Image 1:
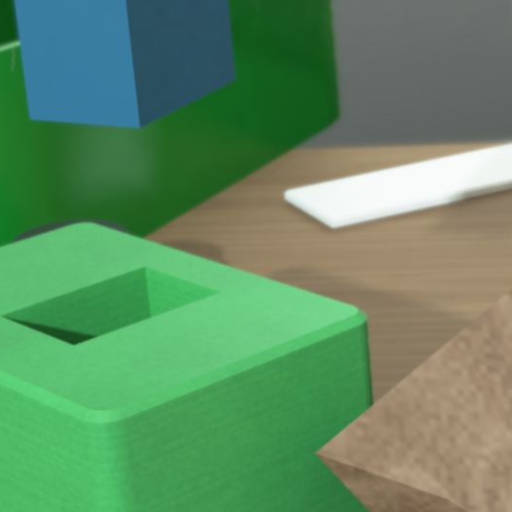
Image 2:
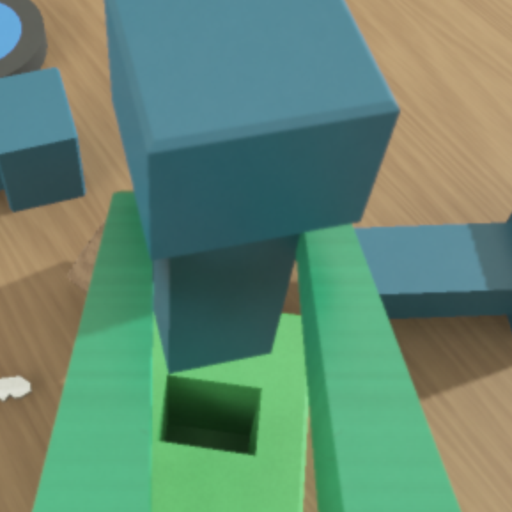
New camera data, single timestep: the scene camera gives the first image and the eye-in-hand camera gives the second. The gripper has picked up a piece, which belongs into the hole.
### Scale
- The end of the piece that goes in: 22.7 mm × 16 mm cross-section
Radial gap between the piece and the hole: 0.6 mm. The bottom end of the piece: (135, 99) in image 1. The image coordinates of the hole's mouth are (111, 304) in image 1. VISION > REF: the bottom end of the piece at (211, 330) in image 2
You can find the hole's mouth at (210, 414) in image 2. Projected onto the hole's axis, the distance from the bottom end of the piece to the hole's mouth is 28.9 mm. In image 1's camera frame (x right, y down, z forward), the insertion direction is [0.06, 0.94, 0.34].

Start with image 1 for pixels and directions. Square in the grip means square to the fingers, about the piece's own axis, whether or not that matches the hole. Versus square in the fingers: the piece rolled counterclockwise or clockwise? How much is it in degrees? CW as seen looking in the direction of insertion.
Counterclockwise, 12.4°
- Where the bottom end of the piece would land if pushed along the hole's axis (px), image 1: (159, 312)
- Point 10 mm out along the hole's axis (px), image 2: (211, 398)
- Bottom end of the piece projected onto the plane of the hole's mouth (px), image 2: (206, 382)
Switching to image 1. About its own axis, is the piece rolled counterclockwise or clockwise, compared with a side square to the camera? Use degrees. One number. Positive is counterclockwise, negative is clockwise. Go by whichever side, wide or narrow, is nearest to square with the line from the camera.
-34.4
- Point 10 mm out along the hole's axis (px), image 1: (102, 233)
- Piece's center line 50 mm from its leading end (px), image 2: (225, 197)
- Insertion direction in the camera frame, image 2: [0.02, 0.56, 0.83]
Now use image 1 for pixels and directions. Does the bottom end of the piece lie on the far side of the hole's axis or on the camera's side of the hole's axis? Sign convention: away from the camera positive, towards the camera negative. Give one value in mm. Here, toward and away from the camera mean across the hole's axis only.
-5.6
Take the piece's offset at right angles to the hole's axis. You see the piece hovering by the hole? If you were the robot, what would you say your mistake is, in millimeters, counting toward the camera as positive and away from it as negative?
+5.6 mm
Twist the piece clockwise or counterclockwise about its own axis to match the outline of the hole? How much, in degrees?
Clockwise, 20.8°
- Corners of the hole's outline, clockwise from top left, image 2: (166, 374), (261, 388), (255, 456), (156, 441)
